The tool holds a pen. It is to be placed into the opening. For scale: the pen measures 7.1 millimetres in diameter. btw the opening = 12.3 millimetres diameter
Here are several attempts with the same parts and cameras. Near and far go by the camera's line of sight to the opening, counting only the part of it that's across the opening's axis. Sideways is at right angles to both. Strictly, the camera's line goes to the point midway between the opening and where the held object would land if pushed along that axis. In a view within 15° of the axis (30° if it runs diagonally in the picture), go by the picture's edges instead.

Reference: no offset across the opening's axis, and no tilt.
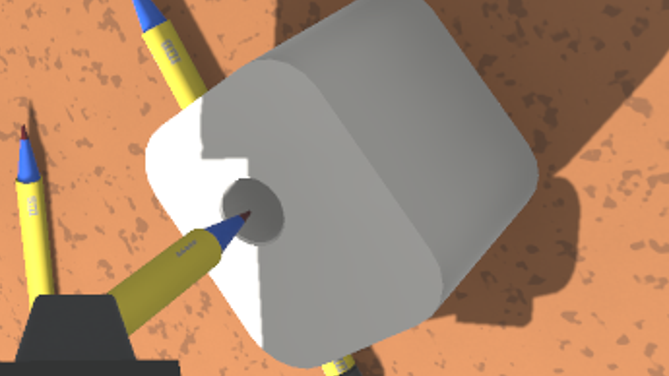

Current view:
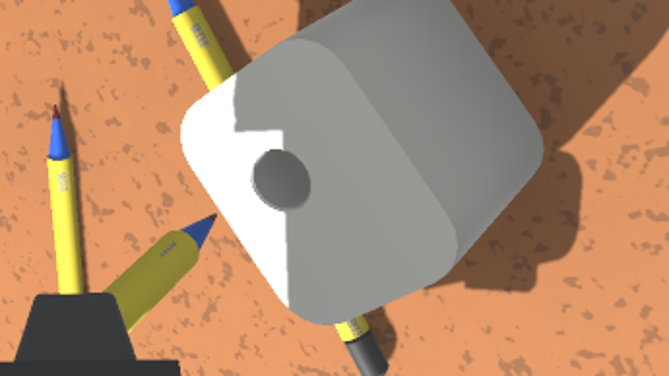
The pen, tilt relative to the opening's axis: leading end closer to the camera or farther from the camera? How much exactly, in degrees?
7° farther

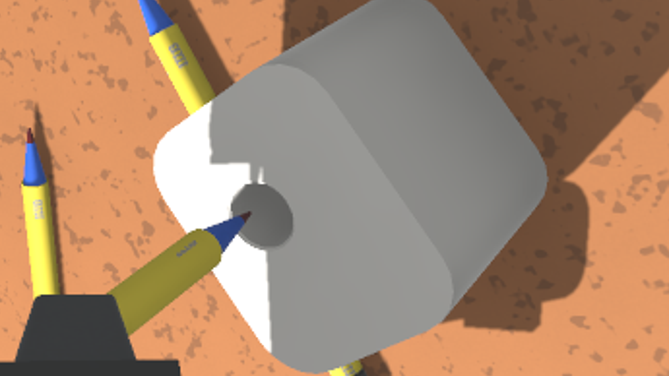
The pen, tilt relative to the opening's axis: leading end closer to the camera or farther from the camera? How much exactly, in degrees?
0°
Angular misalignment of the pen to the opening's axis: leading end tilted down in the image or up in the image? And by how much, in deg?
0°
